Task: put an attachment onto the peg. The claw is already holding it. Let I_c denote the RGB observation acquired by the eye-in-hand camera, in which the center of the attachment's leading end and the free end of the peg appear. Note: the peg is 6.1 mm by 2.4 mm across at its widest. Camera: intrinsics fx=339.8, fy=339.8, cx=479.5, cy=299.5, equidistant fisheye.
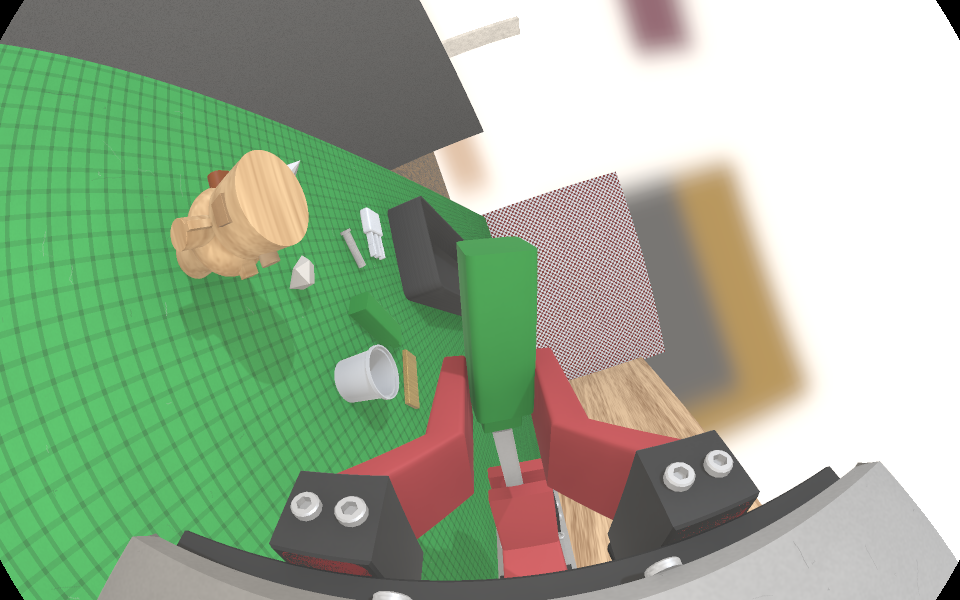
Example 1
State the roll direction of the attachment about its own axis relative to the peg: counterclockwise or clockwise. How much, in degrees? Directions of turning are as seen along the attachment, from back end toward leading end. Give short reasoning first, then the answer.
Across its leading end, its midline runs from (481, 425) to (518, 418)
Matched to the peg, that would run from (481, 423) to (519, 420)
So it's rolled about 11° counterclockwise
So: Counterclockwise, 11 deg
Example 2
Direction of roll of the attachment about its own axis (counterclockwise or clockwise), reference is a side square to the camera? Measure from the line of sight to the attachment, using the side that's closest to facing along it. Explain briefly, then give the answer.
Across its leading end, its midline runs from (481, 425) to (518, 418)
Square to the camera, that would run from (481, 422) to (519, 421)
So it's rolled about 14° counterclockwise
So: Counterclockwise
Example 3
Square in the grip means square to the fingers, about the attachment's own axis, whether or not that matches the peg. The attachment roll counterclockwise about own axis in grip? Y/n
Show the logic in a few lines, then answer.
Across its leading end, its midline runs from (481, 425) to (518, 418)
Square in the fingers, that would run from (481, 423) to (519, 420)
So it's rolled about 11° counterclockwise
So: Yes
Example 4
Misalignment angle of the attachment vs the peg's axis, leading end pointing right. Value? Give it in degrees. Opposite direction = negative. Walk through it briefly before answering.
Leading end at (500, 422)
50 mm back along its center line: (495, 256)
If it were straight, that would be at (463, 260)
The difference has a component of 31.8 px right
At about 4.35 px/mm, that's 31.8 / 4.35 = 7.3 mm
Its back end leans asin(7.3 / 50) = 8° that way, so its leading end points left
So: -8
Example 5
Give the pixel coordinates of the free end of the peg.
(501, 428)
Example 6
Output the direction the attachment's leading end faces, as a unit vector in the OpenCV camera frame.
[0.05, 0.93, 0.37]
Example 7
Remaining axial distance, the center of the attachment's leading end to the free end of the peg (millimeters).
3.0 mm
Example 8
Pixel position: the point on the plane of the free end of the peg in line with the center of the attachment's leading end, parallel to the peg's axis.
(501, 429)
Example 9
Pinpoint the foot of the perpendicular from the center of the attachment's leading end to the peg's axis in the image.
(500, 422)
